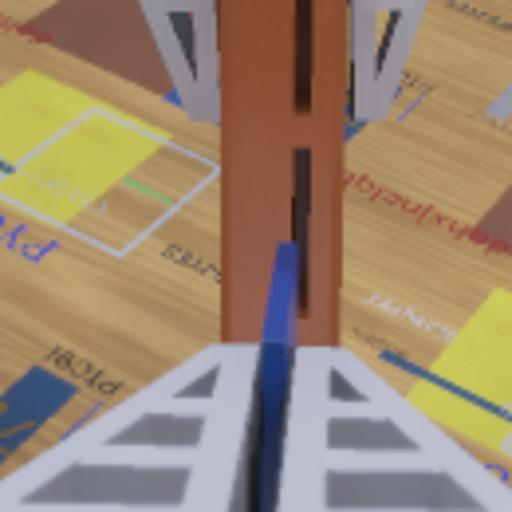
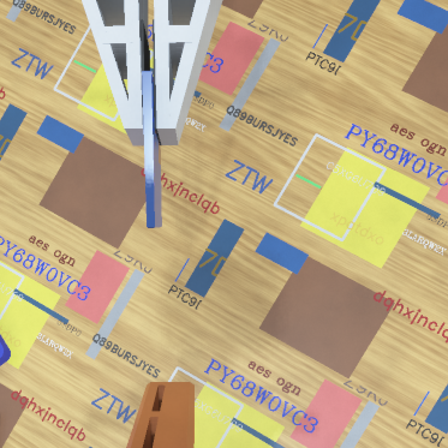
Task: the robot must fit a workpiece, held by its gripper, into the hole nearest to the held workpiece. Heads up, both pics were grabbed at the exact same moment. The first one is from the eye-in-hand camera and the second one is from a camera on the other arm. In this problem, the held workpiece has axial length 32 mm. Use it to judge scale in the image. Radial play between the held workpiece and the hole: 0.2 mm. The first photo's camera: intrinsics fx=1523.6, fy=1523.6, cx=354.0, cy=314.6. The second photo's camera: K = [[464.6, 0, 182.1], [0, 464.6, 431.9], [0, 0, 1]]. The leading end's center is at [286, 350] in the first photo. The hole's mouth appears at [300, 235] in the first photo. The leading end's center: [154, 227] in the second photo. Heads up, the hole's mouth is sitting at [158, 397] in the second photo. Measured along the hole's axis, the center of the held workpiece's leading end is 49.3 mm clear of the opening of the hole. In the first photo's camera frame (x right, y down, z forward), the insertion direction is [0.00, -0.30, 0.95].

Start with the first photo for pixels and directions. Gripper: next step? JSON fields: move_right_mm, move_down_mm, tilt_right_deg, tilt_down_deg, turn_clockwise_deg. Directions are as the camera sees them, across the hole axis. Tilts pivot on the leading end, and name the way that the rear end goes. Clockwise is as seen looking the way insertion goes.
{"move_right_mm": 0.0, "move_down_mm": 0.0, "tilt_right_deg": 0, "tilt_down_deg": 0, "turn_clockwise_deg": 0}
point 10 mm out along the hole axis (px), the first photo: [298, 254]
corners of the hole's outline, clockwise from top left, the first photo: [292, 147], [311, 147], [308, 319], [291, 319]
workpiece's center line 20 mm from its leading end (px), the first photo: [278, 419]
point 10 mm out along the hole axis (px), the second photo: [158, 366]
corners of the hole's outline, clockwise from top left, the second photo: [158, 385], [165, 385], [159, 411], [151, 411]
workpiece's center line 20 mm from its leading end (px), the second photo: [152, 142]
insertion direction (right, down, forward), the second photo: [0.00, 0.91, 0.41]
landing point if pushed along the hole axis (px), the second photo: [158, 397]
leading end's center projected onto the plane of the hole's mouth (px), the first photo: [300, 235]
